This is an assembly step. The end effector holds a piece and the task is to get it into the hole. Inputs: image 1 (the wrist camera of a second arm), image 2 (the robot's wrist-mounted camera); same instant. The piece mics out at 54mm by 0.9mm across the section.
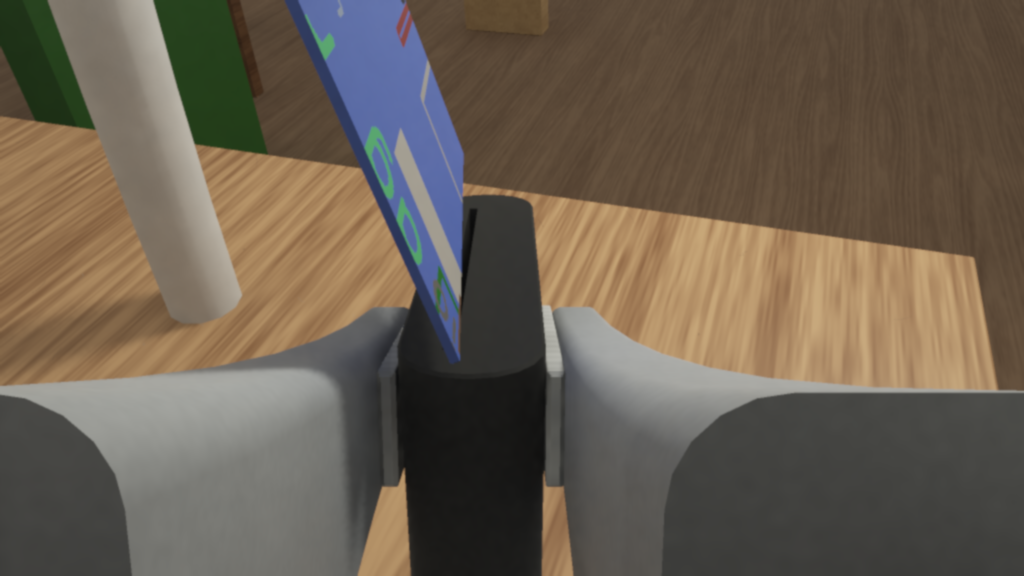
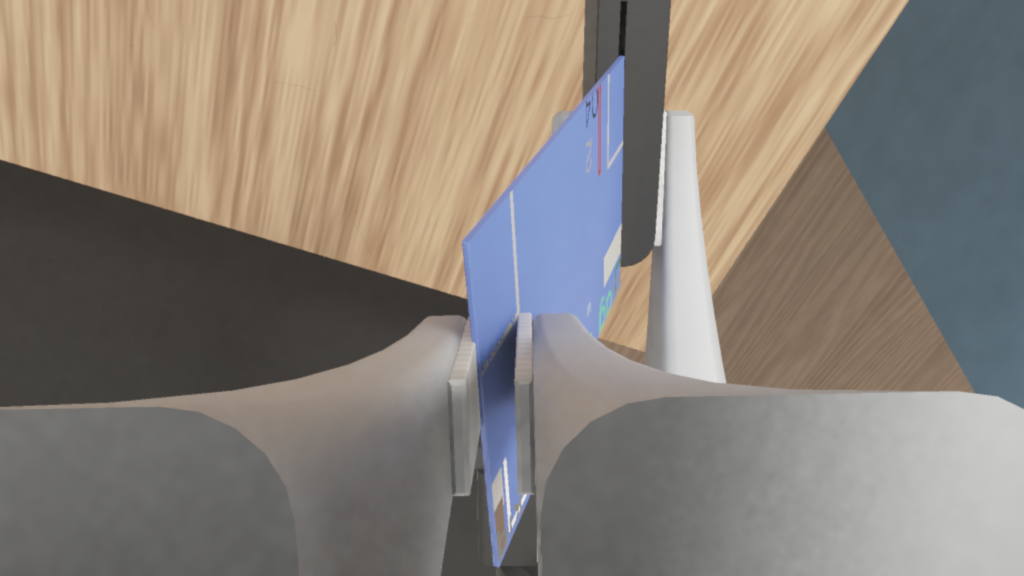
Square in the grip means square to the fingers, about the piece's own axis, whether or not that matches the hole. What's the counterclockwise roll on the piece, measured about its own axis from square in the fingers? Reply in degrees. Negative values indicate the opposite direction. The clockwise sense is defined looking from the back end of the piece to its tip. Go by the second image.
+1

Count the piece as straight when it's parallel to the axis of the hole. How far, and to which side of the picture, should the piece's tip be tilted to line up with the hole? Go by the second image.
18° to the left

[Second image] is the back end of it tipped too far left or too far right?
left

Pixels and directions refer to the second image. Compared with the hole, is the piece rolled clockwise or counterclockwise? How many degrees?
1° counterclockwise

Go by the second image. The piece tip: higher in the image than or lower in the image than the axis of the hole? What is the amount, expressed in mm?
9.6 mm lower

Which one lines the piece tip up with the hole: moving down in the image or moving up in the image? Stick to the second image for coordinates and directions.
up

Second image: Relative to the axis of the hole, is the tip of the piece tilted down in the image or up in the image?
up

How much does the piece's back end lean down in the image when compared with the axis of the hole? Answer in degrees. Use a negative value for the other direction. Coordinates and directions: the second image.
+9
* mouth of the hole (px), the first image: (464, 262)
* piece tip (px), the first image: (459, 233)
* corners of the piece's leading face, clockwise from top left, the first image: (458, 159), (463, 157), (460, 353), (451, 356)
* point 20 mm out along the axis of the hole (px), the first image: (460, 112)
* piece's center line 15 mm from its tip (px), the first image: (412, 118)
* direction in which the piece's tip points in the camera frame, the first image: [0.31, 0.82, 0.49]
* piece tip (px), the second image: (620, 179)
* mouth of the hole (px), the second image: (618, 130)
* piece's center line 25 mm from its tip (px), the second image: (593, 227)
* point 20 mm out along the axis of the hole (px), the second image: (629, 147)
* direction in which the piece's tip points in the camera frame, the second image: [0.32, -0.49, 0.81]
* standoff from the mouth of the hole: 7.0 mm
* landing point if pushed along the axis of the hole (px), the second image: (616, 172)
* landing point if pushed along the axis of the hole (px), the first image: (460, 287)

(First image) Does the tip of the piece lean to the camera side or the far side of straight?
It leans to the far side, by 8°.

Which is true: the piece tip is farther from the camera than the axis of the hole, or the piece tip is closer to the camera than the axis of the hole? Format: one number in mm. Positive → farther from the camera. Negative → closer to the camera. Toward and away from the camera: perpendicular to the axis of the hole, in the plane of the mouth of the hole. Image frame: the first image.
-9.6

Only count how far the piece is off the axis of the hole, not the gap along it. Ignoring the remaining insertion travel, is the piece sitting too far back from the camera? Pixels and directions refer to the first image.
No.
